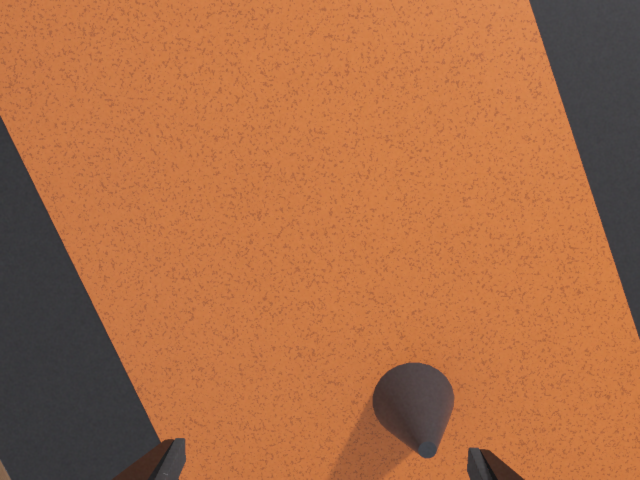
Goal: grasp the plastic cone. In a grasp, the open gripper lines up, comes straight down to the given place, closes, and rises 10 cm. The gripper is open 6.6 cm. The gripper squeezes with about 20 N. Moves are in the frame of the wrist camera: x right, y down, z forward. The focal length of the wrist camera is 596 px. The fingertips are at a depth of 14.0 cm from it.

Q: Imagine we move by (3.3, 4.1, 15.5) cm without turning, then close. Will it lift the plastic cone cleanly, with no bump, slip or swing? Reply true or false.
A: true

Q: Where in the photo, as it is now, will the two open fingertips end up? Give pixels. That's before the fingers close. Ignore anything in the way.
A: (322, 421) and (455, 425)
